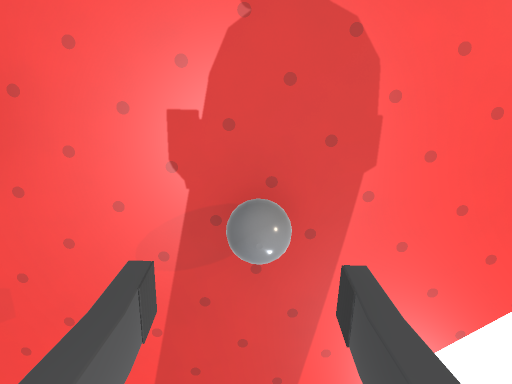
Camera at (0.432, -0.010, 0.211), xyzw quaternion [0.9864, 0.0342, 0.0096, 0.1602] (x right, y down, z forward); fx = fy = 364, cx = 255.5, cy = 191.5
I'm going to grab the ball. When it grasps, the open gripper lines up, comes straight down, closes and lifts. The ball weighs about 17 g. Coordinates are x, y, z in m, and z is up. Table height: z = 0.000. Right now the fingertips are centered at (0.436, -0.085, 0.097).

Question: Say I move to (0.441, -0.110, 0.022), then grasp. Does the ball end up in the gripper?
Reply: Yes
